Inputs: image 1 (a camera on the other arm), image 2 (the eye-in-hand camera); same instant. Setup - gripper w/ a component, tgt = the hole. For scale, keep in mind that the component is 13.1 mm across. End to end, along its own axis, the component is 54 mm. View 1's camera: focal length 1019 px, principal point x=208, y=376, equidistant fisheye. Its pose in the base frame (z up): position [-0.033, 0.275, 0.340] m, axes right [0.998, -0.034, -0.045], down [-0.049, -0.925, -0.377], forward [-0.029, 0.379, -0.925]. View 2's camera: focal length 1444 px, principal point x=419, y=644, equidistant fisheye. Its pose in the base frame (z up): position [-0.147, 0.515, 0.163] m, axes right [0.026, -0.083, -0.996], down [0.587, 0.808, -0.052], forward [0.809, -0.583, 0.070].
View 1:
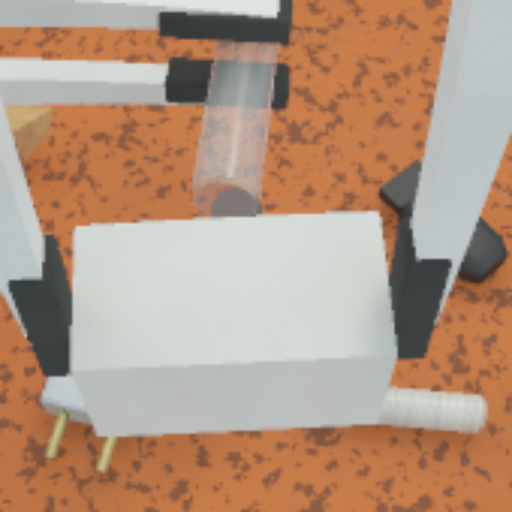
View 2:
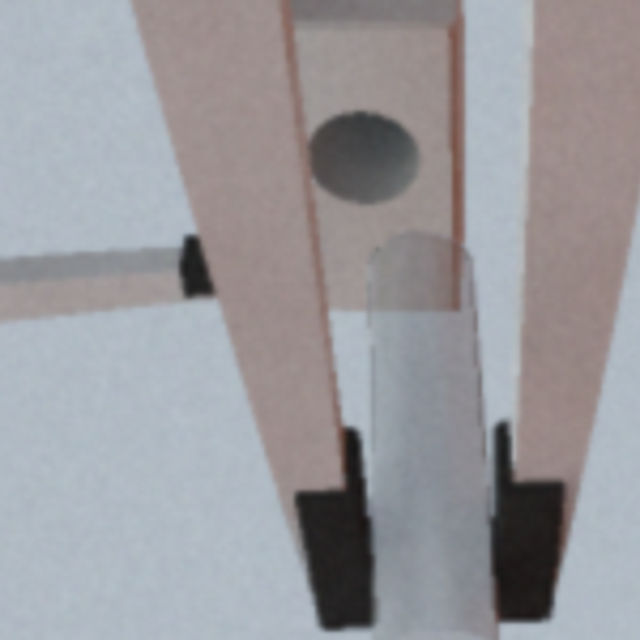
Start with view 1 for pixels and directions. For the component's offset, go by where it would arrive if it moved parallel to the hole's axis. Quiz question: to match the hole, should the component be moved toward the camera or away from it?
Toward it

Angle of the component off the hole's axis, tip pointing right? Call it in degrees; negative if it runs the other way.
-9

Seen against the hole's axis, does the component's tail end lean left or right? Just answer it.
Right

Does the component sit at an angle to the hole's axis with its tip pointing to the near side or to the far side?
Near side

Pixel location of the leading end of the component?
x=224, y=202

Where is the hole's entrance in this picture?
x=209, y=266

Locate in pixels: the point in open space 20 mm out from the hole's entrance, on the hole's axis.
x=205, y=170

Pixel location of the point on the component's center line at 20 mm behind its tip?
x=235, y=124

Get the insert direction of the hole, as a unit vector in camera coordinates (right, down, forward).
[0.03, 0.92, -0.40]

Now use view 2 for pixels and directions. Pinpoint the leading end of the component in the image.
x=420, y=264

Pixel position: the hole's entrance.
x=363, y=158

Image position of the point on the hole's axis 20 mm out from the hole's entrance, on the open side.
x=348, y=252

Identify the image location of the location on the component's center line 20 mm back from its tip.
x=425, y=392

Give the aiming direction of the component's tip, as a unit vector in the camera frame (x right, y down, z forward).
[-0.03, -0.89, 0.46]

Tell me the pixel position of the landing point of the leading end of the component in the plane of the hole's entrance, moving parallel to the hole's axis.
x=428, y=178

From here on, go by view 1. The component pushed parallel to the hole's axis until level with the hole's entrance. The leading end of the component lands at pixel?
x=228, y=289

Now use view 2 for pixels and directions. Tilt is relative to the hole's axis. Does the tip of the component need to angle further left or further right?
Further right

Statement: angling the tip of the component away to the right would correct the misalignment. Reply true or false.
true

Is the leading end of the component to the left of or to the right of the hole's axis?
Right

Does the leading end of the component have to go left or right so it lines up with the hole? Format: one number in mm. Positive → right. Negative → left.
-9
